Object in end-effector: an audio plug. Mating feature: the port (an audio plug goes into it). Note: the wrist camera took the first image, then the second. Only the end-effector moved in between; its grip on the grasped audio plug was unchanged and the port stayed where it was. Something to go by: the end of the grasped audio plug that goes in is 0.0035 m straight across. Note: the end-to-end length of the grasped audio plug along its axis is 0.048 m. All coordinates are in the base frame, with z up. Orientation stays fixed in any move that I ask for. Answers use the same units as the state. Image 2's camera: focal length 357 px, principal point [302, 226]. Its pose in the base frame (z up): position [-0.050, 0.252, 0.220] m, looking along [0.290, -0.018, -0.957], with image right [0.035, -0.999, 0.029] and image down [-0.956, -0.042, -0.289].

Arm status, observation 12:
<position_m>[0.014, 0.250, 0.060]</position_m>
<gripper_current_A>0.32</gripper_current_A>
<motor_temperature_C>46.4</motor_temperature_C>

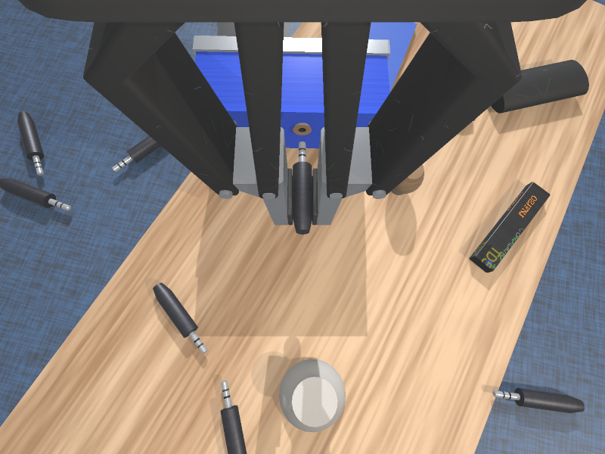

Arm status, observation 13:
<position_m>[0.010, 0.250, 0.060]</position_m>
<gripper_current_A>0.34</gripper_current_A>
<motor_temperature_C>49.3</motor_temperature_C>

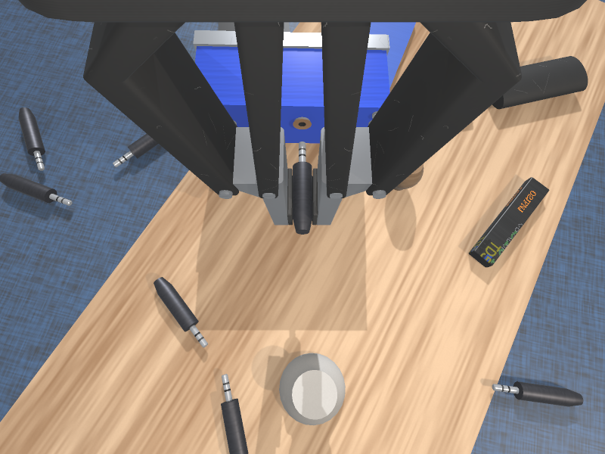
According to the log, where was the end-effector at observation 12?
[0.014, 0.250, 0.060]
